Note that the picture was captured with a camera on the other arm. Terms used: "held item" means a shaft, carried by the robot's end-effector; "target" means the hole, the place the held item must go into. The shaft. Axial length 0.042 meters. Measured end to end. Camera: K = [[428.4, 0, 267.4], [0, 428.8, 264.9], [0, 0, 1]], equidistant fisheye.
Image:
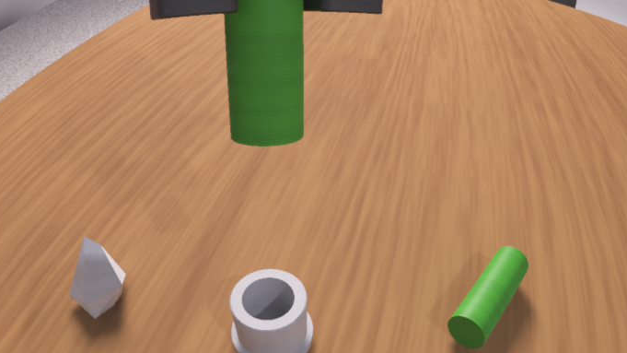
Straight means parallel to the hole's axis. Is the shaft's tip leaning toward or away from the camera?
It's leaning toward the camera.
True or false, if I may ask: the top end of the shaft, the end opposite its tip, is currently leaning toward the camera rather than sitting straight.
False
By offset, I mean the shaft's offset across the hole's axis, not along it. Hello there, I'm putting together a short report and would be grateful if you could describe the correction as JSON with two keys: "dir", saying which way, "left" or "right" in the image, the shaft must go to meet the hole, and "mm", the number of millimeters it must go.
{"dir": "left", "mm": 4.1}
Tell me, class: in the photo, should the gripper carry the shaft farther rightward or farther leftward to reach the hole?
It should carry it farther leftward.
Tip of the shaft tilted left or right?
Left
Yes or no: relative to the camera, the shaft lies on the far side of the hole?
No
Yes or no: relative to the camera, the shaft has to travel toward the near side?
No
